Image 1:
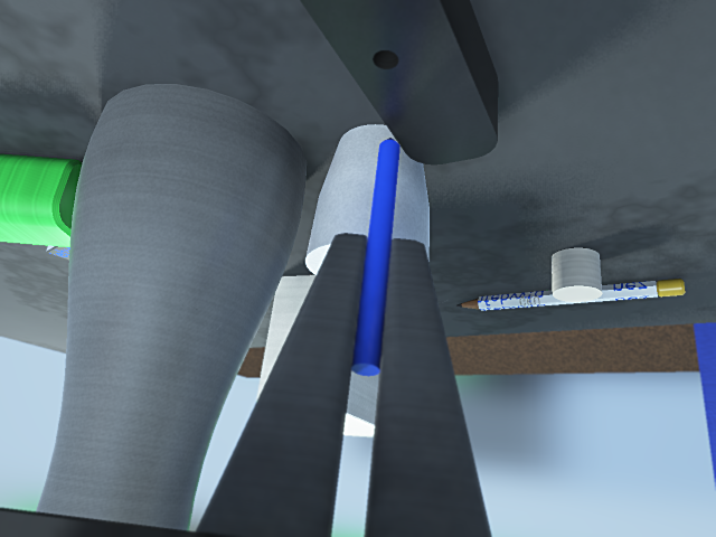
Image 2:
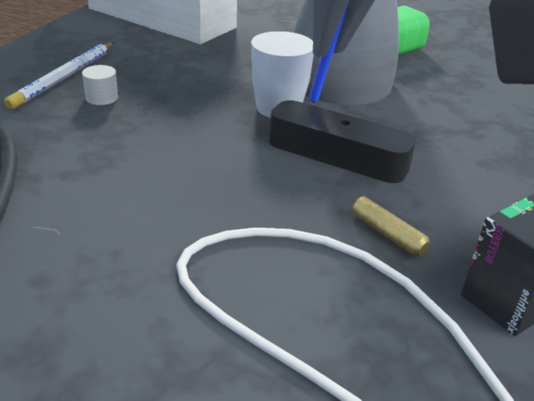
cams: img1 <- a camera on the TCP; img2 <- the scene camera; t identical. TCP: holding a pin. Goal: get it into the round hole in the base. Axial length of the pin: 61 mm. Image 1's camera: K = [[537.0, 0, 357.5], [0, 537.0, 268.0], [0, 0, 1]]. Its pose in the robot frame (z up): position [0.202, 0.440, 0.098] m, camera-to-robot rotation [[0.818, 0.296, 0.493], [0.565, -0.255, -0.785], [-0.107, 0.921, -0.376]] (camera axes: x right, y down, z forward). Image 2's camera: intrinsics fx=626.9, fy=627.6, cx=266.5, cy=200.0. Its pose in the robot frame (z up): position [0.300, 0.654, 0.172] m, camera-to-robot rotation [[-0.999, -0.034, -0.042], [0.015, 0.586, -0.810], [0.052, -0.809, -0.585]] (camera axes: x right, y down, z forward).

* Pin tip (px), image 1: [390, 139]
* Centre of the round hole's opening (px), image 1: [385, 60]
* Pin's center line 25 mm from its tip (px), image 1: [382, 217]
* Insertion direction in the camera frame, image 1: [0.11, -0.92, 0.38]
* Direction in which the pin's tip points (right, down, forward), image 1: [0.11, -0.81, 0.58]
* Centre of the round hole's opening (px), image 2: [345, 122]
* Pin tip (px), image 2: [312, 102]
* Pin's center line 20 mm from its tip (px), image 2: [321, 71]
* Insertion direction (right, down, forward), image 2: [-0.05, 0.81, 0.58]
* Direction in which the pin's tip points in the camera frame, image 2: [-0.19, 0.67, 0.72]
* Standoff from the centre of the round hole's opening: 1.4 mm
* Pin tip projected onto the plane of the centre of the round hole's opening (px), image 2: [312, 104]
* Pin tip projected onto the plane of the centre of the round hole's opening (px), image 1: [391, 134]
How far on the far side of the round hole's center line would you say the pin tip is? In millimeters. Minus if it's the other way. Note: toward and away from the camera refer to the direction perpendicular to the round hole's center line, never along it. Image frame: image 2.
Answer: 15.9
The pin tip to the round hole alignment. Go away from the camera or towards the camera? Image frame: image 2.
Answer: Towards
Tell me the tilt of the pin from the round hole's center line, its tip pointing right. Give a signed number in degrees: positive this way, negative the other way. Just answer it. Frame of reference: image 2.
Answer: -9
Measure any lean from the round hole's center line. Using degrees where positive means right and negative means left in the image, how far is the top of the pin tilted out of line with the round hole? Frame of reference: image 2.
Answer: 9°
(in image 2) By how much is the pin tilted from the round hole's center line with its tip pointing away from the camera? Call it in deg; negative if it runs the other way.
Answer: 10
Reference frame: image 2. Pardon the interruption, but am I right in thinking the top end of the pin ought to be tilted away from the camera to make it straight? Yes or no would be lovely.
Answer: Yes
